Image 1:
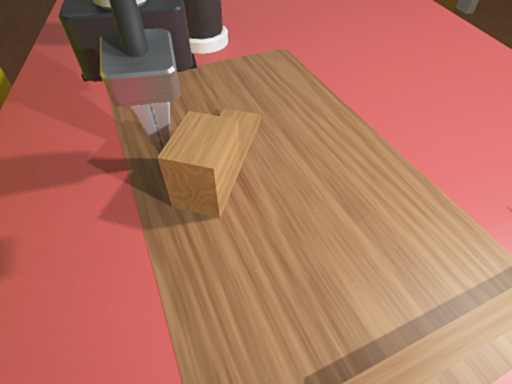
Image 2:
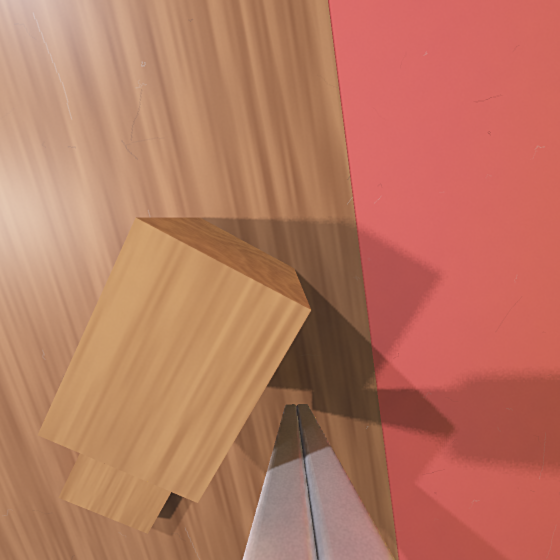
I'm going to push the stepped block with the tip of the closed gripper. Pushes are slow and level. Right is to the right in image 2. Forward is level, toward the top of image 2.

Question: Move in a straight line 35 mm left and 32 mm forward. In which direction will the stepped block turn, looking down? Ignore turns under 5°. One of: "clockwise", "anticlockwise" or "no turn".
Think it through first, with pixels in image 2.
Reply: The push goes from (296, 413) to (223, 355).
In image 2, it goes mostly left.
The center of mass is at (187, 352). Projected to the push's height, it's at (197, 337).
The push's line passes through the center of mass.
Pushing left, through the center of mass, slides it with almost no turn.
Answer: no turn
